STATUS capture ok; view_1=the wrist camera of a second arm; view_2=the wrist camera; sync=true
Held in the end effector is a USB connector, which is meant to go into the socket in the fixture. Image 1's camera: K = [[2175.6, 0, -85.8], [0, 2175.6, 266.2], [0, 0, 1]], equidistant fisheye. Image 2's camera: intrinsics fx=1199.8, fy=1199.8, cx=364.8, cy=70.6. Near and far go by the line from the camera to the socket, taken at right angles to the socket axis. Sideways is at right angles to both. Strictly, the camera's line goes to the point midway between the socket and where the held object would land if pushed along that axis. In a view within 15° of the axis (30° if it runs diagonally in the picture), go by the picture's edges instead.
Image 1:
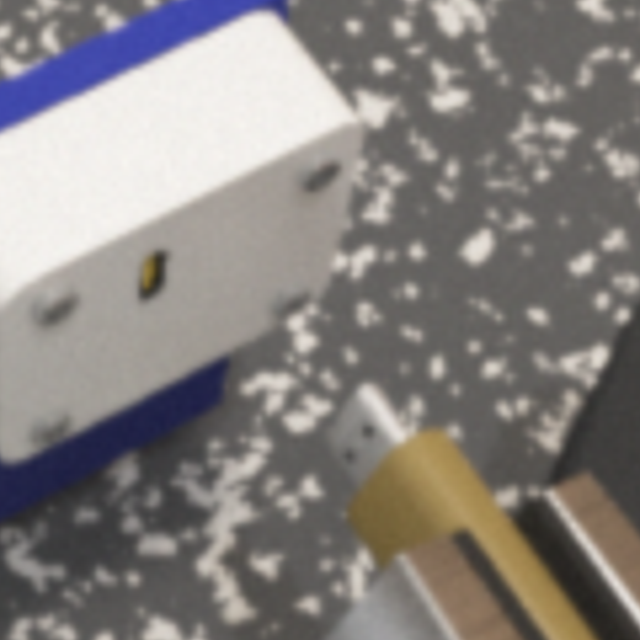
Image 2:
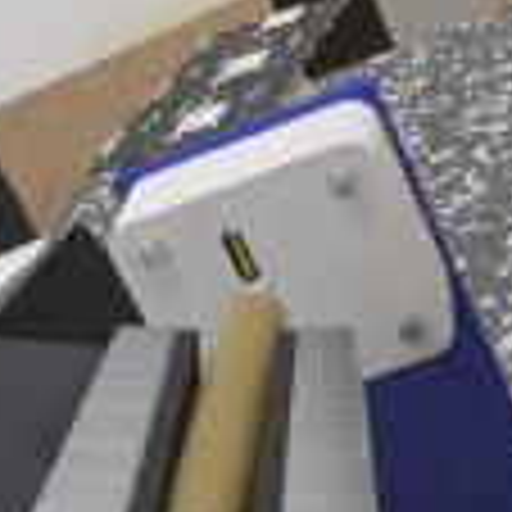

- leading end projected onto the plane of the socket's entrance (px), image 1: (216,229)
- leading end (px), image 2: (262,309)
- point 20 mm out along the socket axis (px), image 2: (222,337)
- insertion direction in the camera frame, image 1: [-0.48, -0.74, 0.47]
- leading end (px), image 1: (348,411)
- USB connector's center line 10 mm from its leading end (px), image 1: (411,499)
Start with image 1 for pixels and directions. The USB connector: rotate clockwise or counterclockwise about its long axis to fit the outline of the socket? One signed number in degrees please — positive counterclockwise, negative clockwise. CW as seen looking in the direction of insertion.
+23
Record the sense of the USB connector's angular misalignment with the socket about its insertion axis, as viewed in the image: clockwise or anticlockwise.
clockwise
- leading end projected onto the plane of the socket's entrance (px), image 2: (277,223)
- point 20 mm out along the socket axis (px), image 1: (271,444)
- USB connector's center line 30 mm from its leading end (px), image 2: (225,473)
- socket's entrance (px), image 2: (240,256)
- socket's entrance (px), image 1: (152,276)
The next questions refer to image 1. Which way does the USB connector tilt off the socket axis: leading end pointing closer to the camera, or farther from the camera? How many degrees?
farther, 2°
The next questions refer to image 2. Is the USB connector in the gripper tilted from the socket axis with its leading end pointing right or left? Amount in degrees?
right, 2°
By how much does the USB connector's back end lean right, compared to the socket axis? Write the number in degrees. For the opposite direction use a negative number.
-2
